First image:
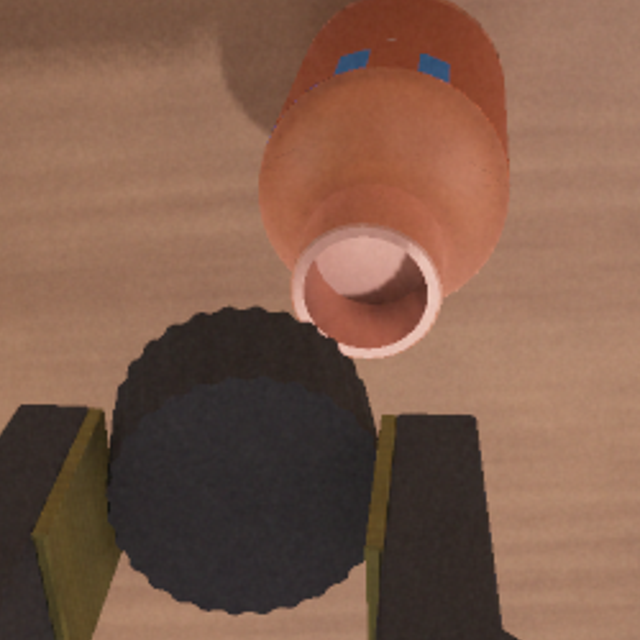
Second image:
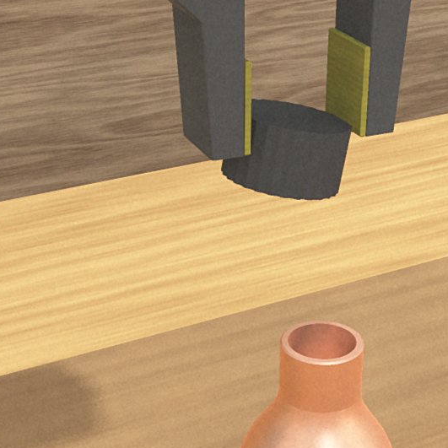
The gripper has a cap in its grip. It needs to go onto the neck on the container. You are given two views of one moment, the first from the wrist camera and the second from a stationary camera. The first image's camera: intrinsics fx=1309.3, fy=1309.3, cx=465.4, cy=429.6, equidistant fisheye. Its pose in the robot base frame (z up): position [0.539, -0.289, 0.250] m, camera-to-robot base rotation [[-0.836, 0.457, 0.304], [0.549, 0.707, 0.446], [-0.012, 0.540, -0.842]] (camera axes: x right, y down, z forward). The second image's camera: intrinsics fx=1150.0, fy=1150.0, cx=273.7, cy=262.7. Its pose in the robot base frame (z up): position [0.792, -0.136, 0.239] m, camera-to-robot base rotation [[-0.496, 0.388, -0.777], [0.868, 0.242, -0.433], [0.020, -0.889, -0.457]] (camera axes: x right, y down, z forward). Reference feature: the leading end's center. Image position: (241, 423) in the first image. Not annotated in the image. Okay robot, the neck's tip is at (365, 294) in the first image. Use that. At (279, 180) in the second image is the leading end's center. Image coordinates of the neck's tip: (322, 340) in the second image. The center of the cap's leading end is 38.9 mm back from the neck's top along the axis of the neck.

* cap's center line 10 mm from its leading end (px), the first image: (246, 478)
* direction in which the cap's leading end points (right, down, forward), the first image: [-0.19, -0.50, 0.84]
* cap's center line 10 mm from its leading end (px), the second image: (288, 134)
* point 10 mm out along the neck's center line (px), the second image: (323, 302)
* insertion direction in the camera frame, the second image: [-0.02, 0.89, 0.46]
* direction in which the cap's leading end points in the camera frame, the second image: [-0.18, 0.92, 0.34]
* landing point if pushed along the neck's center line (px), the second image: (275, 338)
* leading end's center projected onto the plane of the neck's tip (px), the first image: (291, 254)
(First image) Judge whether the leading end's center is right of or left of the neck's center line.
left
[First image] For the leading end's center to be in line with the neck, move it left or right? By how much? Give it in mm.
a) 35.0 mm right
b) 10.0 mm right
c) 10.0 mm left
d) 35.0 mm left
b
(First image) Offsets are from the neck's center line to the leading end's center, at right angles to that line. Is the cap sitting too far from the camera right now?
No
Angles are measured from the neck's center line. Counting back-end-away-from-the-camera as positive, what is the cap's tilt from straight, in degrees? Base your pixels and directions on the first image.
-4.8 degrees
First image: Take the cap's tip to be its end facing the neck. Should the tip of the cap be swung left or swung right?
It should be swung right.
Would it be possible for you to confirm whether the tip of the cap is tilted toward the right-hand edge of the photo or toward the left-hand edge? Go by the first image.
It is tilted toward the left-hand edge.
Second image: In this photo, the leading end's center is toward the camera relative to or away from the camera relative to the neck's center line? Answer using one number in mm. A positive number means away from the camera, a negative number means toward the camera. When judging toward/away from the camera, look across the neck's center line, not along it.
0.5
